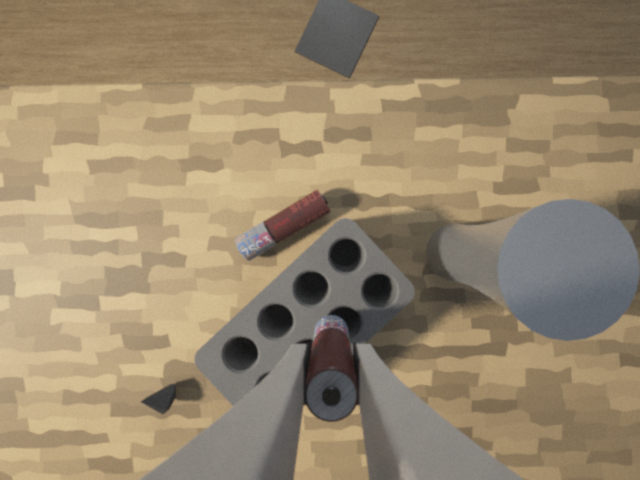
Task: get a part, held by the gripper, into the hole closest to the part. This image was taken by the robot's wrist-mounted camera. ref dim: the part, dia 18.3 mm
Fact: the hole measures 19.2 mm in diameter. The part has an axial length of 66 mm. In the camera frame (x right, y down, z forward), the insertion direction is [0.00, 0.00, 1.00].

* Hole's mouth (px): [344, 324]
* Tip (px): [331, 331]
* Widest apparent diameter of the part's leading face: 33 px
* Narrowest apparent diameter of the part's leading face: 33 px
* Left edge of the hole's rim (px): [327, 325]
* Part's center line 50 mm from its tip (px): [331, 374]
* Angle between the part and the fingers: 0°
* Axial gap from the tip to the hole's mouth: 4 mm
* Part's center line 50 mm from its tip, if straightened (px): [331, 374]
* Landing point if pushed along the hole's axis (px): [331, 329]
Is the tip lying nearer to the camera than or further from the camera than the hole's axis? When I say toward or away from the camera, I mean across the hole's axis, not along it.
Further
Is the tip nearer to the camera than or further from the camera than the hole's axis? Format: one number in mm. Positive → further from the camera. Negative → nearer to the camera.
+2
